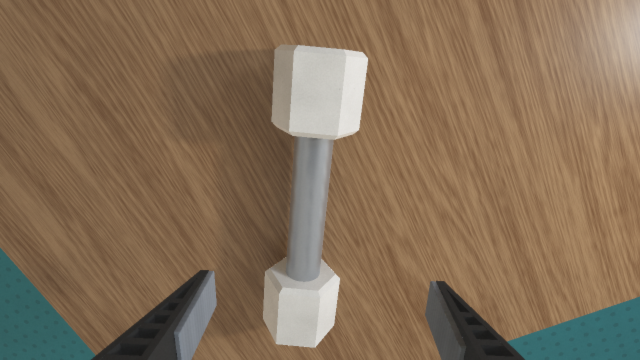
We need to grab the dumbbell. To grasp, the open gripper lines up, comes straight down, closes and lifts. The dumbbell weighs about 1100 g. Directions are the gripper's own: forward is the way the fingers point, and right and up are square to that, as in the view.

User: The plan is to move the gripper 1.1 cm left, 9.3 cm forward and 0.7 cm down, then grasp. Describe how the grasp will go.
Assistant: It's held firmly, and lifts cleanly.

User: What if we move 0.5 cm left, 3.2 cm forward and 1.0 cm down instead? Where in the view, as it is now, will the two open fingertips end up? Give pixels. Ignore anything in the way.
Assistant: [227, 264] and [398, 272]

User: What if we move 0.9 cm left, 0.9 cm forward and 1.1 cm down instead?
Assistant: [204, 295] and [399, 304]

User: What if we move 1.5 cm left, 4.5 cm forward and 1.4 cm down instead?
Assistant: [215, 257] and [373, 264]
